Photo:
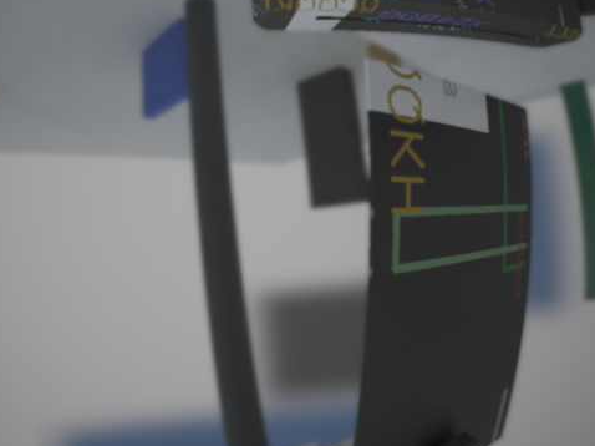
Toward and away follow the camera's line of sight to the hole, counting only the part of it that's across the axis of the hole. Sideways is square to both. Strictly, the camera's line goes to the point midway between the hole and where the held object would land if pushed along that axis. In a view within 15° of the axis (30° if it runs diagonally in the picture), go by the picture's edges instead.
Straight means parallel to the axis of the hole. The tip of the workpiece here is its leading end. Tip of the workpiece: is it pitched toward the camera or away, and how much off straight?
Away, 10°

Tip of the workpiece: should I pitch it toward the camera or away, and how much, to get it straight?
Toward, 10°

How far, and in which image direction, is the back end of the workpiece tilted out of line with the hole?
2° to the right

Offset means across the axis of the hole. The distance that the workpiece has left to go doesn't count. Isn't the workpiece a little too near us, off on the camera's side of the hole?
No

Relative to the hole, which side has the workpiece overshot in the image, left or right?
Right
